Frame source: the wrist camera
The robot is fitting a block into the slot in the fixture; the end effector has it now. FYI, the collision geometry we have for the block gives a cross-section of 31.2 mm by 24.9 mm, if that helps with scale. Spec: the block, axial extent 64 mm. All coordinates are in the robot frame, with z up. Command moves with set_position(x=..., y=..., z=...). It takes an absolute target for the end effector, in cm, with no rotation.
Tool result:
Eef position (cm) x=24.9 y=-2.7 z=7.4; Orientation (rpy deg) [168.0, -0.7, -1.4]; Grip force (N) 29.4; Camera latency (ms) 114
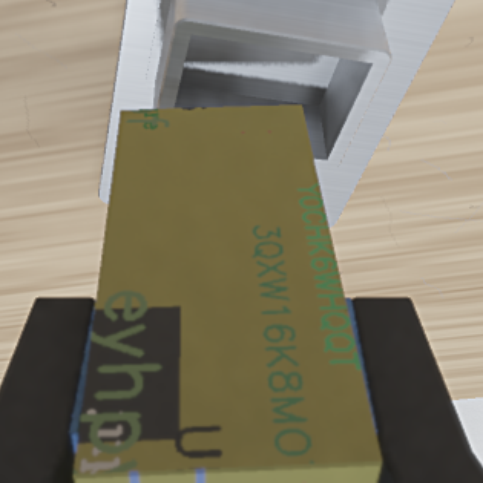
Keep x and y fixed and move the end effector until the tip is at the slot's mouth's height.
set_position(x=24.9, y=-2.7, z=6.1)
